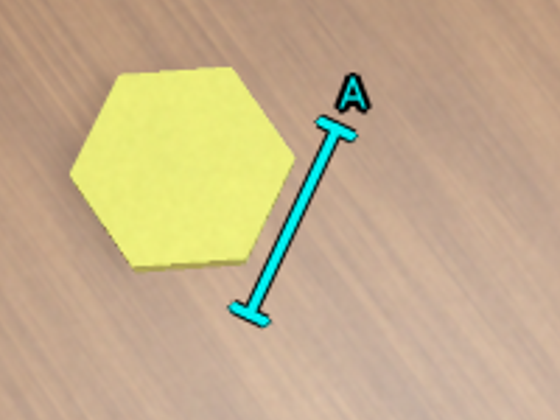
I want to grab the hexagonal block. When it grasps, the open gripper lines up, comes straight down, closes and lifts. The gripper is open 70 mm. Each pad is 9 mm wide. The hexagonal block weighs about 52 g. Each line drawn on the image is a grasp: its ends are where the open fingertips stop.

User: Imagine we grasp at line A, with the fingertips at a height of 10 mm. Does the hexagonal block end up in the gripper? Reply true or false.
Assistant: false
